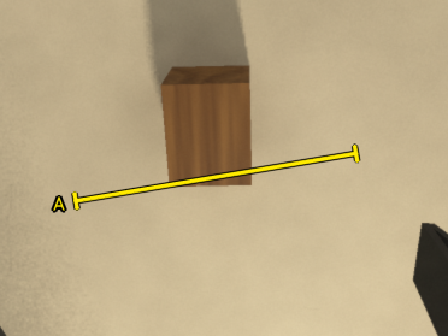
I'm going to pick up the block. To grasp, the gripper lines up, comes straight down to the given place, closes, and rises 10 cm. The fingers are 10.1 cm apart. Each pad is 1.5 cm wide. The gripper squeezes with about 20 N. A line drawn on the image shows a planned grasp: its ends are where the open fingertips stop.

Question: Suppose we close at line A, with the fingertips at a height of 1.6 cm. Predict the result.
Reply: It's held firmly, and lifts cleanly.
